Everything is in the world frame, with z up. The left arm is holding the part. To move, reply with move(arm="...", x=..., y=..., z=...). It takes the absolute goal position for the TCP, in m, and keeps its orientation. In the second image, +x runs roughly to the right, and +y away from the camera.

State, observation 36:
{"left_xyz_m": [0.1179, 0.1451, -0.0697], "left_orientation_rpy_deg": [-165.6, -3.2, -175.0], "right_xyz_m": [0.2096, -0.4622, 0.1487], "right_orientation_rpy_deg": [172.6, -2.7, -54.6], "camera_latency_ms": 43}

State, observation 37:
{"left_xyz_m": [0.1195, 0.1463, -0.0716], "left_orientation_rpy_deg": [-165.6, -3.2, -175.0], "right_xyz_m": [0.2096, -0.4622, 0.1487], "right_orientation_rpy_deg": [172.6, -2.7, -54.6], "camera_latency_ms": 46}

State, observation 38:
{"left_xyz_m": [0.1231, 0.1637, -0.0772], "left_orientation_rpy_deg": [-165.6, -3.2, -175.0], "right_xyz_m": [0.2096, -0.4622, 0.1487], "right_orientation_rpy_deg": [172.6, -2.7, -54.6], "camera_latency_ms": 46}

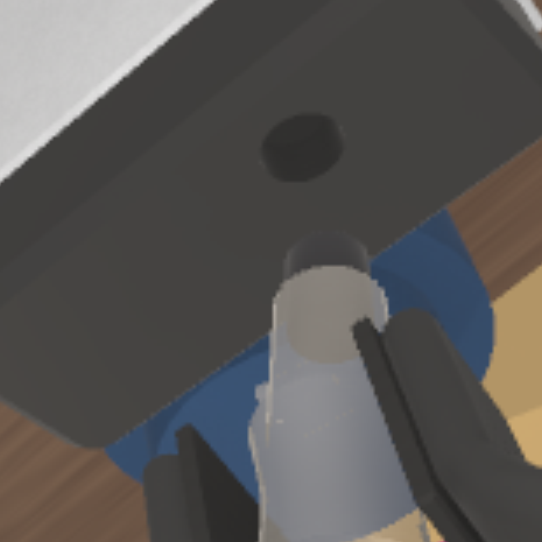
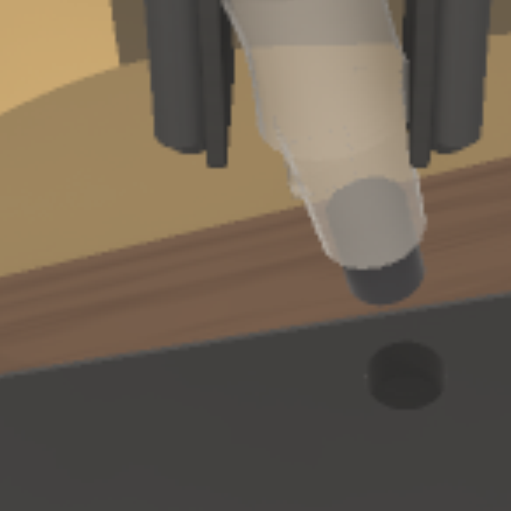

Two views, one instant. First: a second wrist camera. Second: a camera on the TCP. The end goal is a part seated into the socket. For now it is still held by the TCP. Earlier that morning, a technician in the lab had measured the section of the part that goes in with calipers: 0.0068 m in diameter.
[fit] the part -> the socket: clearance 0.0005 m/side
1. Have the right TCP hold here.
move(arm="right", x=0.2096, y=-0.4622, z=0.1487)
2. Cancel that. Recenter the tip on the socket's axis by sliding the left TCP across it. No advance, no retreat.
move(arm="left", x=0.1246, y=0.1635, z=-0.0772)
